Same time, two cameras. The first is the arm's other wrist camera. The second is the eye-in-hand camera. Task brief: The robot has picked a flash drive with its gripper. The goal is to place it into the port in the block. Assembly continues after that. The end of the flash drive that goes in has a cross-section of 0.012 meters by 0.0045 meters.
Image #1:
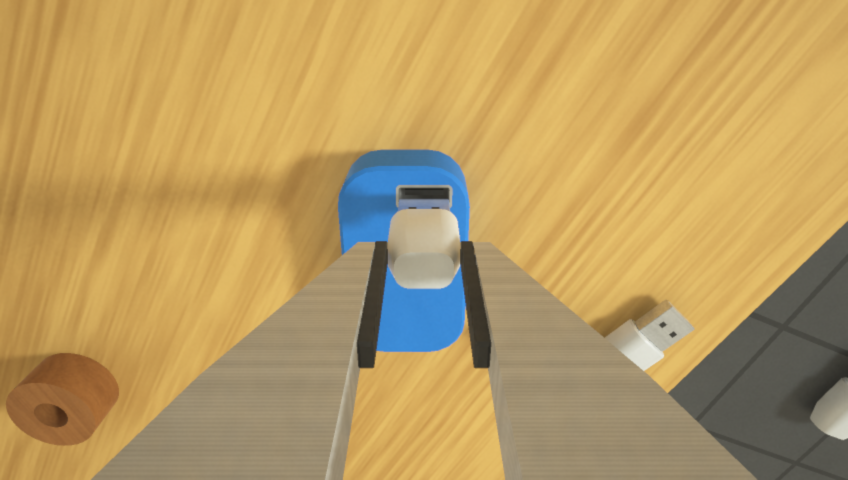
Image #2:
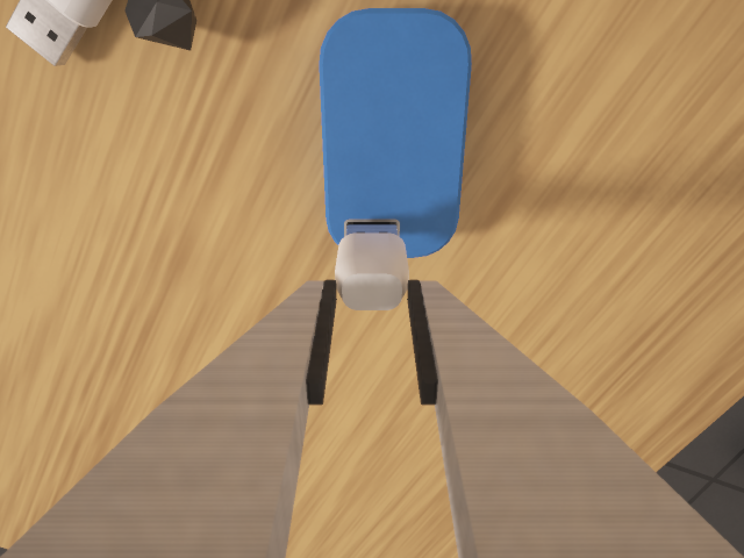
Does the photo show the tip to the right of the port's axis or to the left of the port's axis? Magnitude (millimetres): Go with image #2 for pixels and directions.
0 mm
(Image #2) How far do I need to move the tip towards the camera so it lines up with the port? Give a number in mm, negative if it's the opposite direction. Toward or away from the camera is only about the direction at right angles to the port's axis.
-1
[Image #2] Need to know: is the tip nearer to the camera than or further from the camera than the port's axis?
nearer
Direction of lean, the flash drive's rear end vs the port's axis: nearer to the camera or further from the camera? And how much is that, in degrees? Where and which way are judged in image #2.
0°
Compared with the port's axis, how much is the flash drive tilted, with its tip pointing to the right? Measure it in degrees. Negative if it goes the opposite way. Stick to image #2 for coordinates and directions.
0
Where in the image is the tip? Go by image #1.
(423, 207)
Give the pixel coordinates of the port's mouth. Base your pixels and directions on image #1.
(424, 197)
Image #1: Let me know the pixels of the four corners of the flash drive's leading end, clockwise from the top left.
(398, 199), (449, 199), (448, 216), (399, 216)
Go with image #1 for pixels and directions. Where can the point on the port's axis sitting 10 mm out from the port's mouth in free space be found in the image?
(423, 213)
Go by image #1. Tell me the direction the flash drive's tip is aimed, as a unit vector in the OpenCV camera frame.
[0.00, -0.45, 0.89]
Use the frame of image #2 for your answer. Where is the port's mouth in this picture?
(371, 231)
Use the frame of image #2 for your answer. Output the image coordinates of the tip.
(371, 233)
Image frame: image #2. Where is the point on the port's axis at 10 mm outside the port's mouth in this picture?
(372, 247)
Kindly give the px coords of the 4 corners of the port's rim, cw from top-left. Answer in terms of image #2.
(346, 221), (397, 221), (396, 240), (347, 240)
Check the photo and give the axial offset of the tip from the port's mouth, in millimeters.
4
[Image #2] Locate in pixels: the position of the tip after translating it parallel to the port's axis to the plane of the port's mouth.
(371, 227)
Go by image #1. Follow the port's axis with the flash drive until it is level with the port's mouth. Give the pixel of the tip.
(424, 201)
